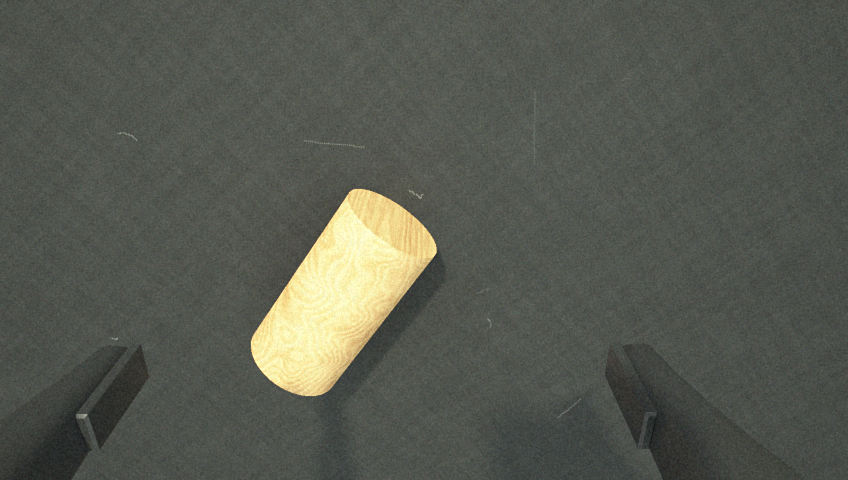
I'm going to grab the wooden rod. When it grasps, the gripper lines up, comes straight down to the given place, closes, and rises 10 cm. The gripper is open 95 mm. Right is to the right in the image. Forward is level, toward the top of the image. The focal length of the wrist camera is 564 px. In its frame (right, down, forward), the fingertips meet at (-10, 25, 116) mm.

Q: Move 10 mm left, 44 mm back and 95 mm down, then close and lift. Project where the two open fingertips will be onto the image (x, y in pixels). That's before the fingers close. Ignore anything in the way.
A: (250, 300) and (493, 299)

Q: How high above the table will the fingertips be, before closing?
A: 17 mm

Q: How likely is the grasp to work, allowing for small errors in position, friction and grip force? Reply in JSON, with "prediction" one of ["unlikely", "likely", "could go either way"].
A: {"prediction": "likely"}
